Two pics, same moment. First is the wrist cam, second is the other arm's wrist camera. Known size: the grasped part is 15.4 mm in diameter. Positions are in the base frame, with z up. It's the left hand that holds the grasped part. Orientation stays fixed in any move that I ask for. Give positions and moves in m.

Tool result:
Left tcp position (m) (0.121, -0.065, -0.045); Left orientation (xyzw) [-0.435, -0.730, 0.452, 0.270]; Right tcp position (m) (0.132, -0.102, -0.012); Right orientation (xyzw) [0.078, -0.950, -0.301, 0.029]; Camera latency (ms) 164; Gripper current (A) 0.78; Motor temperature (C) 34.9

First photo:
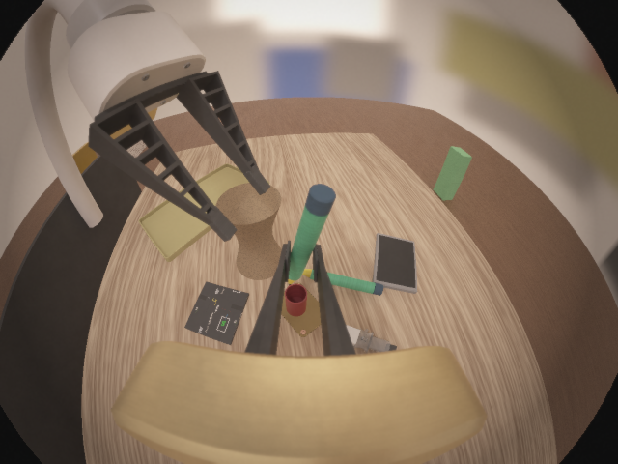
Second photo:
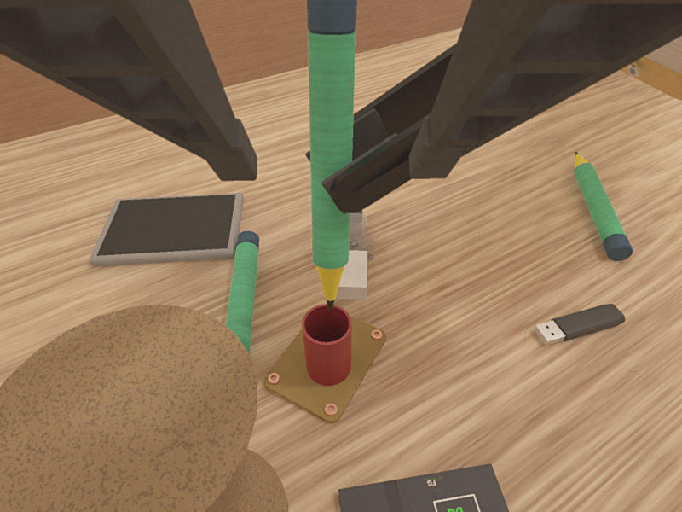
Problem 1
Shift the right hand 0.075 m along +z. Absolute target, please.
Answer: (0.132, -0.102, 0.063)
